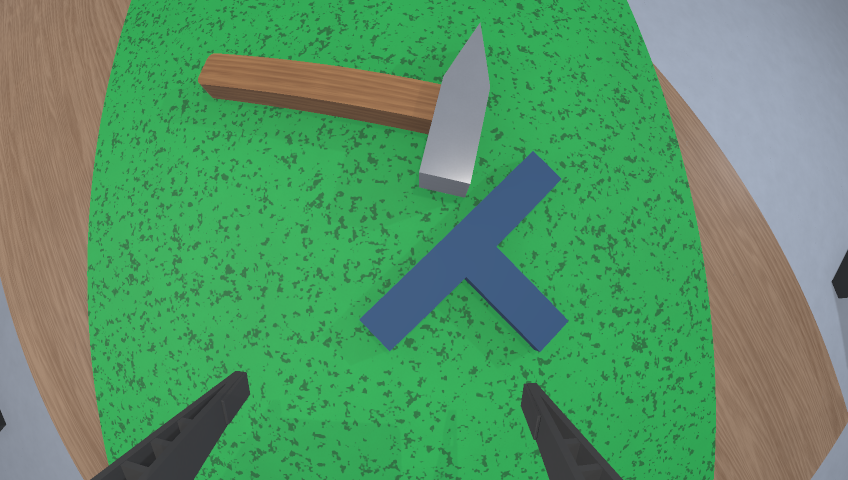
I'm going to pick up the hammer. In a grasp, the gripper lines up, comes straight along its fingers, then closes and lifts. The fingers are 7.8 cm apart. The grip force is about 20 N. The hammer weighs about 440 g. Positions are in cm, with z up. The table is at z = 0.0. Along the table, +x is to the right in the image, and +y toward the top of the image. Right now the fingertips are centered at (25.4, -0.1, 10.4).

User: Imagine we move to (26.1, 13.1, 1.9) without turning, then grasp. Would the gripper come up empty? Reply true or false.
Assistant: true

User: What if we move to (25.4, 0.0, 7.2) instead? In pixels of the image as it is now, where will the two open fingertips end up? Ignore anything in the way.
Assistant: (283, 366) and (500, 374)

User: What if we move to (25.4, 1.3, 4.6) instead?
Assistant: (302, 328) and (488, 334)

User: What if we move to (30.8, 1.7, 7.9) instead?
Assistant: (433, 325) and (644, 321)

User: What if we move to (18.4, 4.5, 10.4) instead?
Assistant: (87, 230) and (276, 234)

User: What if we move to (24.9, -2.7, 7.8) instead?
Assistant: (269, 441) and (489, 452)

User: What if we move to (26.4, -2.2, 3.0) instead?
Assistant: (334, 403) and (504, 407)

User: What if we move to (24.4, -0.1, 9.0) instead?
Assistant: (237, 373) and (479, 387)

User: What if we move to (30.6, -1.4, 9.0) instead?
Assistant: (428, 422) and (652, 408)
